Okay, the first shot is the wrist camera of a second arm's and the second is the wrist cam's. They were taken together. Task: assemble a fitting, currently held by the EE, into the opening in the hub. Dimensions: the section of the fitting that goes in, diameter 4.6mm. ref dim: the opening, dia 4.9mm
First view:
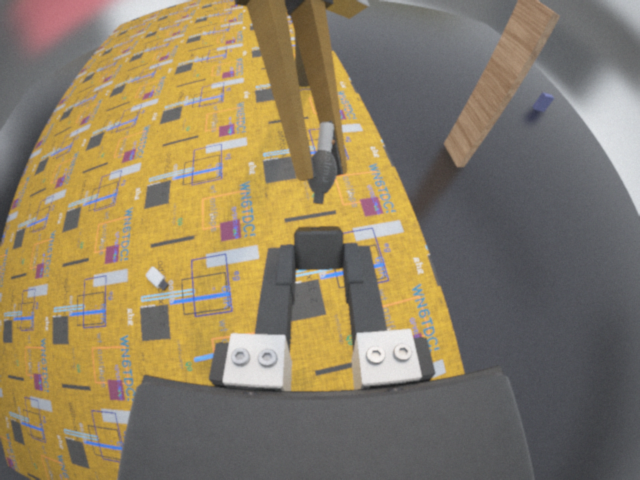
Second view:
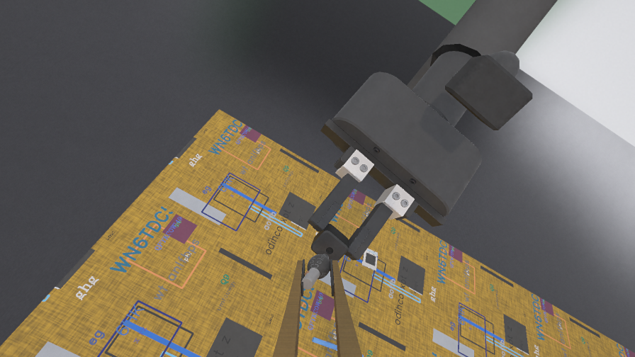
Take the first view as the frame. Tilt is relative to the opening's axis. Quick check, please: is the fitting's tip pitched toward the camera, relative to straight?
Yes
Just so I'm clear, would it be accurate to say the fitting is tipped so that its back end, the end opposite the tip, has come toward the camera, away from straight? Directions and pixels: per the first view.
No
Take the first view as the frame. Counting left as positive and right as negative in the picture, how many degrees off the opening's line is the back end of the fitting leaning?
-8°
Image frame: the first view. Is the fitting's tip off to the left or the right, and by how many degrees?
The left, 8°
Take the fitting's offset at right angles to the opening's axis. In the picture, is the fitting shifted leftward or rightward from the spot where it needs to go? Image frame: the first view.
It's shifted rightward.
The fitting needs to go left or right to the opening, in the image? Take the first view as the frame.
Left
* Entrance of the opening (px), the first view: [315, 228]
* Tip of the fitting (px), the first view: [318, 203]
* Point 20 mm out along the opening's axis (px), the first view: [314, 182]
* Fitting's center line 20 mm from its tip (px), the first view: [323, 159]
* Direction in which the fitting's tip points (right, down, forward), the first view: [-0.11, 0.99, 0.05]
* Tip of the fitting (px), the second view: [325, 257]
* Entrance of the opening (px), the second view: [329, 250]
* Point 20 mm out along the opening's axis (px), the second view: [326, 263]
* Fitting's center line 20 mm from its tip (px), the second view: [316, 270]
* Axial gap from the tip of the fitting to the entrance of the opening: 10.7 mm
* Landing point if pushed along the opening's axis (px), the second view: [326, 250]
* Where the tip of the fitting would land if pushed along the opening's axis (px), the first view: [318, 227]
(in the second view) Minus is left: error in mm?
-1.7 mm
